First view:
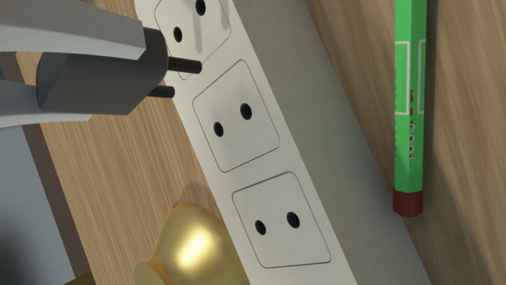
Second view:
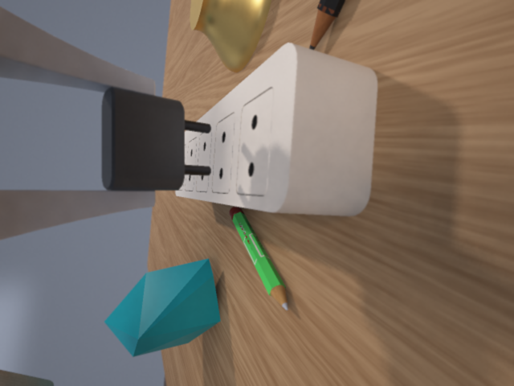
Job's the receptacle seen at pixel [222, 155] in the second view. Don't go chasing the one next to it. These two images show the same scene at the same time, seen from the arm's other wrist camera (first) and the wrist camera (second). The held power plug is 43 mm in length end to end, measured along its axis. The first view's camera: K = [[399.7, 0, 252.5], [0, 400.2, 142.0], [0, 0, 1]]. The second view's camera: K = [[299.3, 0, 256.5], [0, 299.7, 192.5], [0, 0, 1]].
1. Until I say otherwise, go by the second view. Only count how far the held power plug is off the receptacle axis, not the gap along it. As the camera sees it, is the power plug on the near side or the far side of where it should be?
the near side
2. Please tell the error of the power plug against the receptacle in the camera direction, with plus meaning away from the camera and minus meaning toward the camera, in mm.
-17.9 mm
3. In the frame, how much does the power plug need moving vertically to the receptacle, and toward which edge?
1.8 mm, toward the bottom edge
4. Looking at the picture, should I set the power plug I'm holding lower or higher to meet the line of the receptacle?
lower
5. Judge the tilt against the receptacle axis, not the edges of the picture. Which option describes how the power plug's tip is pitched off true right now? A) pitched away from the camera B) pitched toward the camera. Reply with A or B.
A
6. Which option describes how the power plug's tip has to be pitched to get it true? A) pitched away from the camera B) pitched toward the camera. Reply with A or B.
B
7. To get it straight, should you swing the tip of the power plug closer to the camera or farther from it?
closer
